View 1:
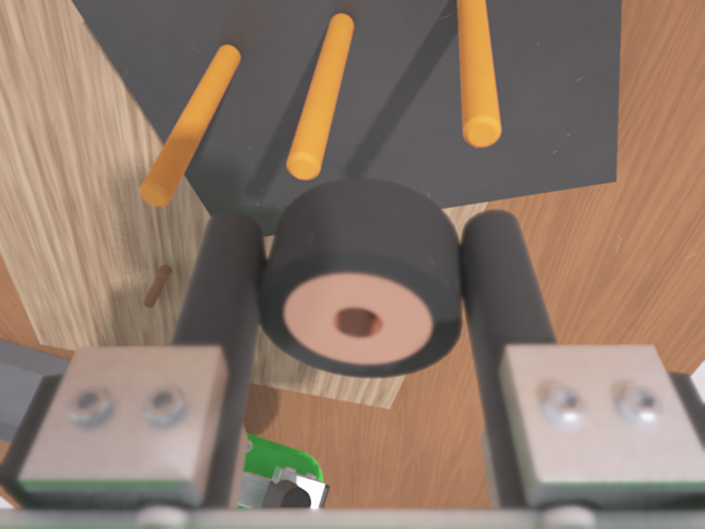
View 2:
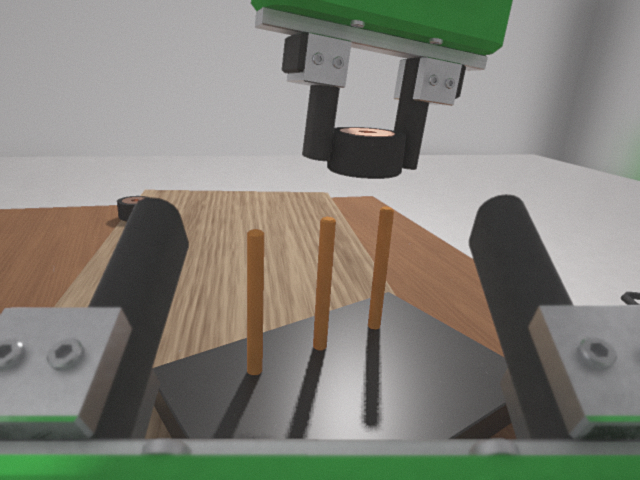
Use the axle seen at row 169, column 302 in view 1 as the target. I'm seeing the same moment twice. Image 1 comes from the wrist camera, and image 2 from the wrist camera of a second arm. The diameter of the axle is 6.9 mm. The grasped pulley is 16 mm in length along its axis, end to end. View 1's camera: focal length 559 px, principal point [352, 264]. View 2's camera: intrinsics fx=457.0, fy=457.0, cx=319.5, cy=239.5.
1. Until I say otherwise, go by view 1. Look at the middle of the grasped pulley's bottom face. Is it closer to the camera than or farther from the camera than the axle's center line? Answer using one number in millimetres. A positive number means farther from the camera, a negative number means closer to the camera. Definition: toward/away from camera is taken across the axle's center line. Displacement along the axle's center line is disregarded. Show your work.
View 1: leading end at [367, 247], axle at [302, 169]
View 2: leading end at [363, 170], axle at [328, 218]
Let g be the gap along the axis, d the offset away from view 1's camera, and s the offset to the right in view 1
s ≈ 14.7 mm
In view 1 it looks 10.0 mm out along the axis: 0.63 g + 0.77 d - 0.08 s = 10.0
In view 2 it looks 21.5 mm out along the axis: 0.95 g - 0.3 d + 0.06 s = 21.5
Solving: g = 20.9 mm, d = -2.6 mm
Answer: -2.6
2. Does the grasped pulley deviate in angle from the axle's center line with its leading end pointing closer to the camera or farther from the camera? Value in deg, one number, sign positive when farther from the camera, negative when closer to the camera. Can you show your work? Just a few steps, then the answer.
If it were straight, the grasped pulley would be seen about 46° from end-on
It's seen about 46° from end-on
Its rear end leans 46 - 46 = 0°
Answer: 0
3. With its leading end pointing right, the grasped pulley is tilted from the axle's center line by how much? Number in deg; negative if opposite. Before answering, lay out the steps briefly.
Leading end at [367, 247]
10 mm back along its center line: [361, 291]
If it were straight, that would be at [361, 291]
The difference has a component of 0.0 px left
At about 6.11 px/mm, that's 0.0 / 6.11 = 0.0 mm
Its rear end leans asin(0.0 / 10) = 0° that way
Answer: 0
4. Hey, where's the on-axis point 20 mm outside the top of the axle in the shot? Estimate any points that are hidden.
[283, 238]
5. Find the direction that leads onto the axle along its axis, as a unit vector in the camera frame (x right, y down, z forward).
[0.11, -0.73, 0.67]
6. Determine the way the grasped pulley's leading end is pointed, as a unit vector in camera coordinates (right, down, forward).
[0.11, -0.73, 0.67]
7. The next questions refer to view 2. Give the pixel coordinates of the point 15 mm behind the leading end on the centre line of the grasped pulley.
[367, 135]
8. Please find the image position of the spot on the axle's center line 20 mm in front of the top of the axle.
[331, 173]
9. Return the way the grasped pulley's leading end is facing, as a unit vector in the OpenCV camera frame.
[-0.06, 0.93, 0.35]
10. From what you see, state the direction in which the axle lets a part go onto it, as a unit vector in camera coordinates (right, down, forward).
[-0.06, 0.93, 0.35]
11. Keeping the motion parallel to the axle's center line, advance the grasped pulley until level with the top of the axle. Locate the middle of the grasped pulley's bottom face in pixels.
[359, 216]
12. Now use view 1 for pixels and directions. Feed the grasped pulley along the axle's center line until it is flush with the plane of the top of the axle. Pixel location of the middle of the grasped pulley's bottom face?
[376, 173]
